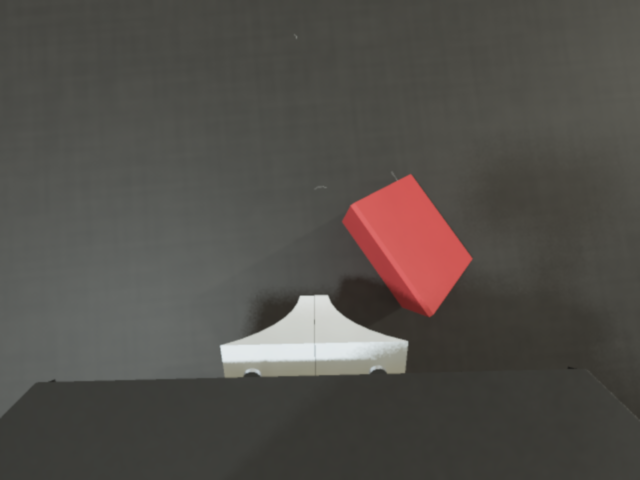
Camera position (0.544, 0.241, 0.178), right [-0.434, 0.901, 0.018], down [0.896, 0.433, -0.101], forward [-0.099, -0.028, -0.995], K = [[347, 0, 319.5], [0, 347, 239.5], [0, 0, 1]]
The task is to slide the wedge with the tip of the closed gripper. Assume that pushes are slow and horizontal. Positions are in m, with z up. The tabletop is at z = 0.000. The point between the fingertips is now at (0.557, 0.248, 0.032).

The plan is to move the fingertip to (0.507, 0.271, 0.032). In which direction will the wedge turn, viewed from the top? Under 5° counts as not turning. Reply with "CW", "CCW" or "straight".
CW
